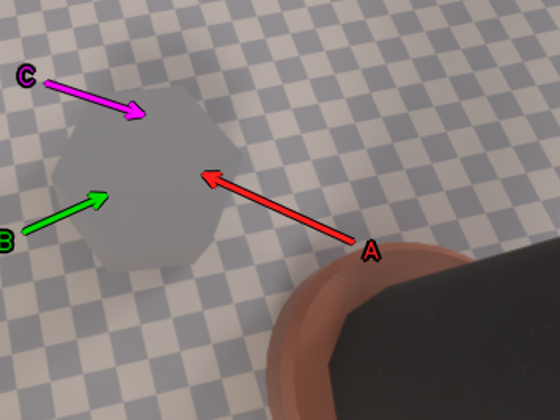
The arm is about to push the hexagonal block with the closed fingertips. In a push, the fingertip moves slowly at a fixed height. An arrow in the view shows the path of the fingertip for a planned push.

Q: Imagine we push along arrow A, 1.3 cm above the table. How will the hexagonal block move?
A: It slides, and turns counterclockwise by about 15° (seen from above).

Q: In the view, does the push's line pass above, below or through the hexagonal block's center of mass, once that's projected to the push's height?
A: Above it

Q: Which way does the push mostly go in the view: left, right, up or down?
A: left
